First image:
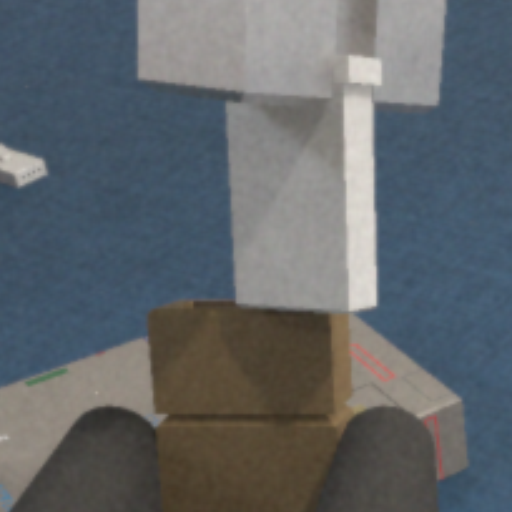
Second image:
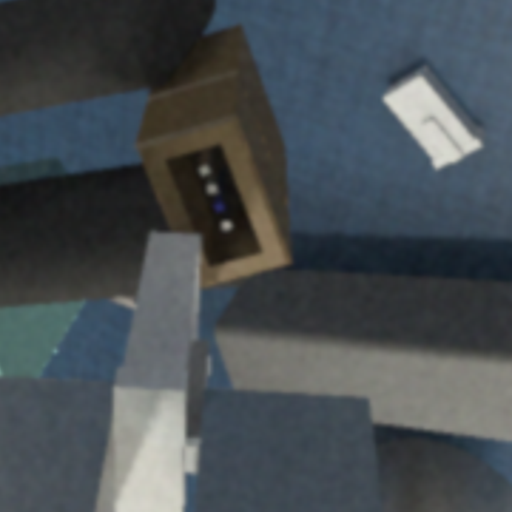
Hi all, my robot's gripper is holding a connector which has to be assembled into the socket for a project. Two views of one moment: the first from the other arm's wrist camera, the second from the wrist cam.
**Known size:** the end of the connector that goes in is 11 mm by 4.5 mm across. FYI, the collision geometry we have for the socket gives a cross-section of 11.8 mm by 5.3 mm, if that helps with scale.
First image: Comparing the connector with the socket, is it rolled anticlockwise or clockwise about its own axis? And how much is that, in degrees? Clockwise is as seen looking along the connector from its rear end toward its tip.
21° clockwise

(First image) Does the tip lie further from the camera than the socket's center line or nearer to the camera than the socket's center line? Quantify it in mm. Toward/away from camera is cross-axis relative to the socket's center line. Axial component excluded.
7 mm nearer

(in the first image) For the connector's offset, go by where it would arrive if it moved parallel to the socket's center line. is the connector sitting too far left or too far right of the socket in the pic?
too far right

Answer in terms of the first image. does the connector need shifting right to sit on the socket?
no

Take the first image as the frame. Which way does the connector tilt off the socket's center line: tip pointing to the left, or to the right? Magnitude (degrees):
1° left
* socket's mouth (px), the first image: (250, 304)
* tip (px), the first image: (306, 308)
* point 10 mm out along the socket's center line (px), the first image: (243, 188)
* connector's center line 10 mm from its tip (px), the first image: (302, 186)
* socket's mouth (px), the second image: (215, 207)
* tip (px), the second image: (174, 282)
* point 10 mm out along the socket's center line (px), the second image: (209, 274)
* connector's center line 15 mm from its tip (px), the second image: (157, 403)
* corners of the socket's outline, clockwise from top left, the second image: (164, 159), (221, 142), (263, 253), (209, 267)
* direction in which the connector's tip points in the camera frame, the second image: [0.04, -0.37, 0.93]
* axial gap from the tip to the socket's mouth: 0 mm
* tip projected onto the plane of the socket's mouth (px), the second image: (175, 280)
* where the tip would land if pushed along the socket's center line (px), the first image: (306, 311)

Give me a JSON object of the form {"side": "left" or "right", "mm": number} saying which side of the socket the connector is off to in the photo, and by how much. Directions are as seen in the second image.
{"side": "left", "mm": 3}

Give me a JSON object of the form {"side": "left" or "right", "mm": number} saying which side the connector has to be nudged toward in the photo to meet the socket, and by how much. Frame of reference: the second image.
{"side": "right", "mm": 3}
